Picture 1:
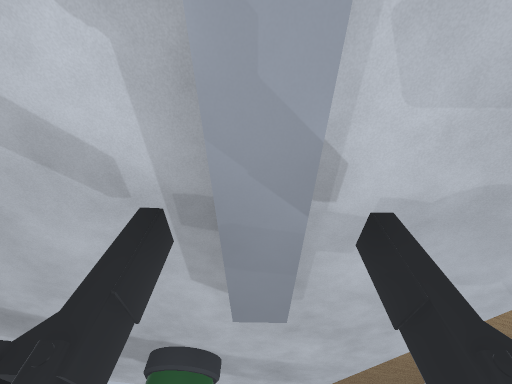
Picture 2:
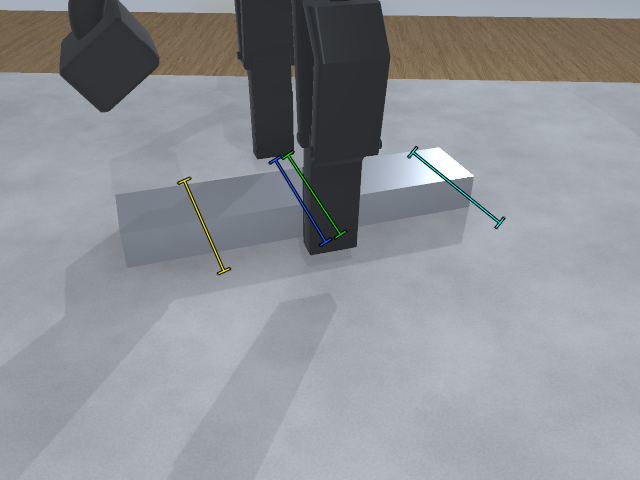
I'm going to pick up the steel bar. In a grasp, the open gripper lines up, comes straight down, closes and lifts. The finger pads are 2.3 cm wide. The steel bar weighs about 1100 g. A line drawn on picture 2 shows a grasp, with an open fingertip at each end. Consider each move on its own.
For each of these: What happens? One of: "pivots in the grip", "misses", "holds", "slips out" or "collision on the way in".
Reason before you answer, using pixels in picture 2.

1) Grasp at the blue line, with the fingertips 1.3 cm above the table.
Open fingertips: (275, 159) and (325, 242)
Way in: clear.
The fingers overlap it by 0.7 cm from their tips.
Width at the pads: 3.9 cm
Once gripped, the pads press on it head-on.
Weight: about 1100 g
Center of mass: (300, 201), 0.2 cm horizontally from the middle of where it's gripped
The pads can hold that.
Answer: holds

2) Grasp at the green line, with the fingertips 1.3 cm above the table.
Open fingertips: (287, 155) and (340, 234)
Way in: clear.
The fingers overlap it by 0.7 cm from their tips.
Width at the pads: 3.9 cm
Once gripped, the pads press on it head-on.
Weight: about 1100 g
Center of mass: (300, 201), 0.7 cm horizontally from the middle of where it's gripped
The pads can hold that.
Answer: holds
